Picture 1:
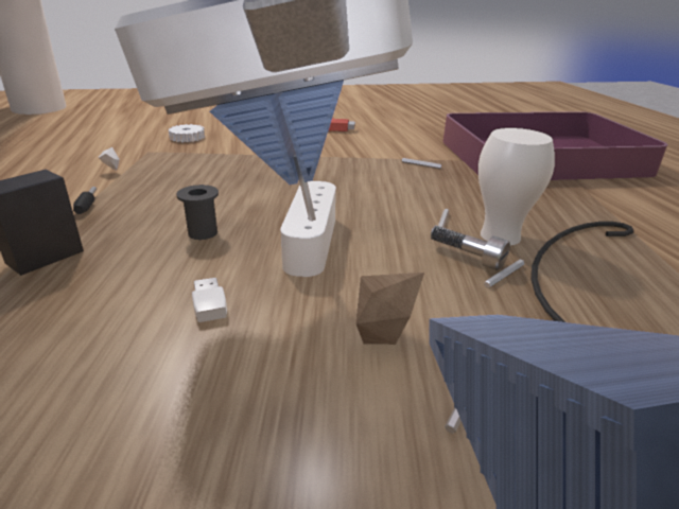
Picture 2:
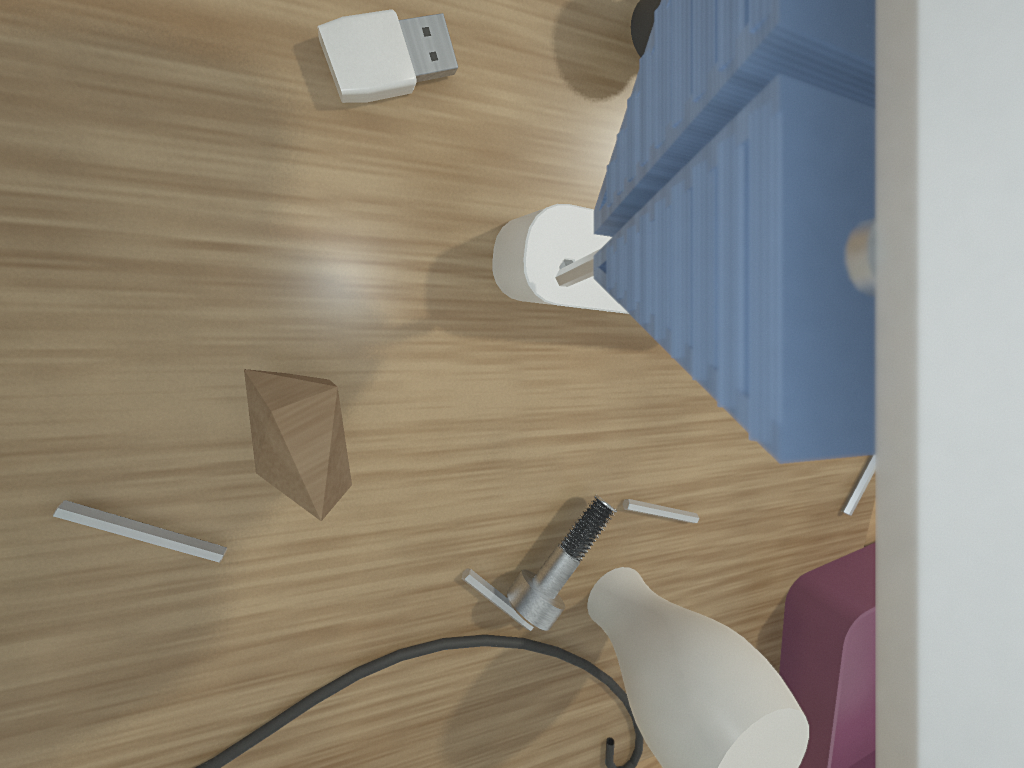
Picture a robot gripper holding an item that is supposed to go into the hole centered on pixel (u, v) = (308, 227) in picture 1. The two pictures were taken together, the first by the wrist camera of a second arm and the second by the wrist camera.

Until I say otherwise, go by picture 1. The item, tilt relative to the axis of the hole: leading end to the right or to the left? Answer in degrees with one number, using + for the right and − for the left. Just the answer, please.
12
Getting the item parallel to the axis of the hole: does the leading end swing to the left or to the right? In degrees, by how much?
12° left
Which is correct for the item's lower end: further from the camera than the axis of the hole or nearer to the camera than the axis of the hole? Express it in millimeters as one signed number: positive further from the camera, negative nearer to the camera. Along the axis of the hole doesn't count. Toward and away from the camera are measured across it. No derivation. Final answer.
-5
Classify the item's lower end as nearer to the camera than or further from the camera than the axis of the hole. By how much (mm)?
5 mm nearer
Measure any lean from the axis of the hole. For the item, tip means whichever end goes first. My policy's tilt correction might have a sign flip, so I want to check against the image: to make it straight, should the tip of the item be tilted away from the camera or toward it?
The tip should be tilted away from the camera.
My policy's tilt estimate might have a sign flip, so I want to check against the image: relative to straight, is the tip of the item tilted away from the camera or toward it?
The tip is tilted toward the camera.
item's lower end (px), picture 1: (312, 220)
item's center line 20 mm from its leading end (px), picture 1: (304, 186)
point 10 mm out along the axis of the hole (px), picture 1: (308, 211)
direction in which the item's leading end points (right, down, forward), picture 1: [0.19, 0.86, 0.47]
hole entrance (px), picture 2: (568, 268)
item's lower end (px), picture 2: (562, 278)
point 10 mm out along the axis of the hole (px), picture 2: (587, 267)
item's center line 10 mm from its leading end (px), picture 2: (584, 268)
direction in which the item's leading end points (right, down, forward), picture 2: [-0.37, 0.00, 0.93]
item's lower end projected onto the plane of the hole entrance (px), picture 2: (550, 278)
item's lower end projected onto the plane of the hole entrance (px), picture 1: (312, 231)
